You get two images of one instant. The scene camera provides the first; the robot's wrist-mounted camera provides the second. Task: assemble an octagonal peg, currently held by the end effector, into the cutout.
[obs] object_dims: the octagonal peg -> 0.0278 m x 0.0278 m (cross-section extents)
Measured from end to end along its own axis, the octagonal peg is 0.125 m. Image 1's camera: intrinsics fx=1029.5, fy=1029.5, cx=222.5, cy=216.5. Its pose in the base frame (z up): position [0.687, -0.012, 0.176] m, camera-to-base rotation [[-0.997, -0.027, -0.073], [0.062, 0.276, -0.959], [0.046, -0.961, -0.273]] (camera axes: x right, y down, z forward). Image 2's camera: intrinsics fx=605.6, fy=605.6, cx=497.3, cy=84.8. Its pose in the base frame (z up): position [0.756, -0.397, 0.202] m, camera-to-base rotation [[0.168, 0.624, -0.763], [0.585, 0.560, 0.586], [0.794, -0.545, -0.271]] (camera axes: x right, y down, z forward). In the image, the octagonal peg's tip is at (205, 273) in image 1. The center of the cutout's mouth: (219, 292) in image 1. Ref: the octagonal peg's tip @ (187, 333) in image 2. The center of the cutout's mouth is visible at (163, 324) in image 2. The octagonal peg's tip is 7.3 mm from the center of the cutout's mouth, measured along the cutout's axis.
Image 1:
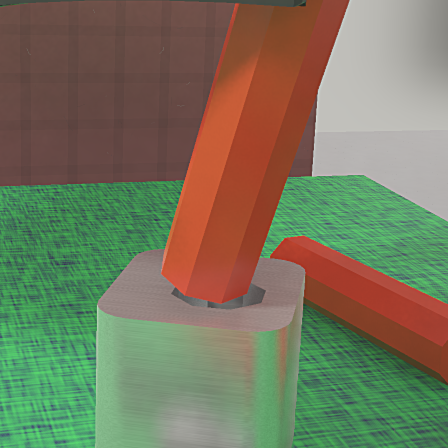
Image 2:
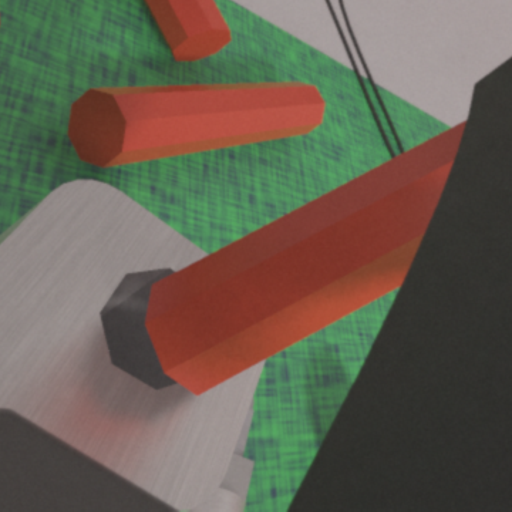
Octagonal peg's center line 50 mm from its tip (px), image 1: (247, 139)
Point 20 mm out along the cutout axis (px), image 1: (221, 232)
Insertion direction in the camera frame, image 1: [-0.05, 0.96, 0.27]
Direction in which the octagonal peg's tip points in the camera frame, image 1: [-0.26, 0.81, 0.53]
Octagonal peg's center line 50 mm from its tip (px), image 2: (372, 234)
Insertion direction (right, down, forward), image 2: [-0.79, 0.54, 0.27]
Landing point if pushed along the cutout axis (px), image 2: (167, 346)
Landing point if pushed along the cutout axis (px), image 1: (204, 294)
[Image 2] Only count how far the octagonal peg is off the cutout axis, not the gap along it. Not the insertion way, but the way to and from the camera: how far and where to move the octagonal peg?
2.2 mm farther from the camera
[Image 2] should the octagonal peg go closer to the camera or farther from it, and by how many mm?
farther from the camera, 2.2 mm
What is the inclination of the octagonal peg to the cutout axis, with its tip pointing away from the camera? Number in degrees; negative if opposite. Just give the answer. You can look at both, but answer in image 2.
-20
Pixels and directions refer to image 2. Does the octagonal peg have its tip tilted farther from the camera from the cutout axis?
No
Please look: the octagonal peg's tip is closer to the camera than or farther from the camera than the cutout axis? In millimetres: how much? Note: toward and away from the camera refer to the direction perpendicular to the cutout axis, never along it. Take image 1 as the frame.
Closer, 2.9 mm
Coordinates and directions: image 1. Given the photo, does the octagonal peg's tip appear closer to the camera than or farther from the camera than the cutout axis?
Closer
